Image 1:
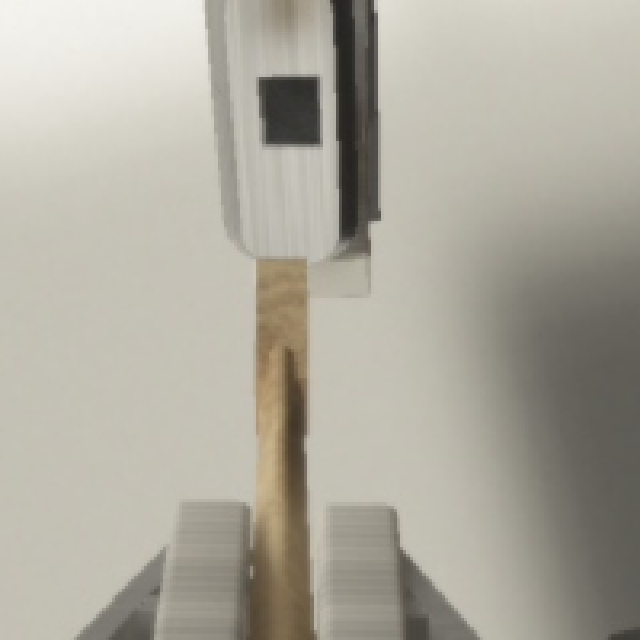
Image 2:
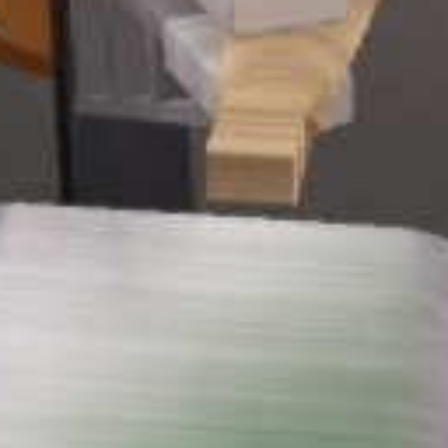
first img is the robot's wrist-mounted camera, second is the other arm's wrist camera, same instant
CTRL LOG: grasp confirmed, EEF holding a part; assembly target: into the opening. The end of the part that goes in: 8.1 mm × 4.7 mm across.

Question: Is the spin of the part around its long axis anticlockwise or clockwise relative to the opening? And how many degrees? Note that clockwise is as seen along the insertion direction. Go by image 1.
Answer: 2° clockwise
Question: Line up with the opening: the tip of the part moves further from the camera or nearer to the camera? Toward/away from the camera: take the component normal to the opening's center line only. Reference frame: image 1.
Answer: Nearer
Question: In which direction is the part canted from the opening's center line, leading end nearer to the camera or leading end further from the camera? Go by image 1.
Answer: Nearer
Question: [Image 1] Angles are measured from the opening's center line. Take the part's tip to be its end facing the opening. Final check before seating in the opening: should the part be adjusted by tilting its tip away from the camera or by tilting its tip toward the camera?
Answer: It should be adjusted by tilting its tip 2° away from the camera.
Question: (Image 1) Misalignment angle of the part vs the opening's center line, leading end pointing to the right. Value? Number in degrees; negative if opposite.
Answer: 0
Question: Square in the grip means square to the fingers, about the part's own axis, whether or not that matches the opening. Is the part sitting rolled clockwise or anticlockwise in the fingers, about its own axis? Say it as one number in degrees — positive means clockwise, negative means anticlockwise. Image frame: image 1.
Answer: -2
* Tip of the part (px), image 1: (283, 285)
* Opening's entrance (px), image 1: (291, 113)
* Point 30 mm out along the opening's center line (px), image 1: (288, 322)
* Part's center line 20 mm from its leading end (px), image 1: (282, 452)
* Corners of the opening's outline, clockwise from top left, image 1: (260, 78), (318, 77), (321, 146), (264, 147)
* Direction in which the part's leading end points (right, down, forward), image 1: [-0.04, -0.69, 0.72]
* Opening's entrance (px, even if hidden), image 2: (184, 299)
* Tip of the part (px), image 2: (250, 178)
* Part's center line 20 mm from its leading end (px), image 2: (274, 96)
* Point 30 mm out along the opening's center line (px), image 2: (221, 147)
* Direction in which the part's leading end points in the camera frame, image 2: [-0.10, 0.26, -0.96]
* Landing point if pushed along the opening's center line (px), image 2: (226, 293)
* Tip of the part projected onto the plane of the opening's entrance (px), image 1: (285, 137)
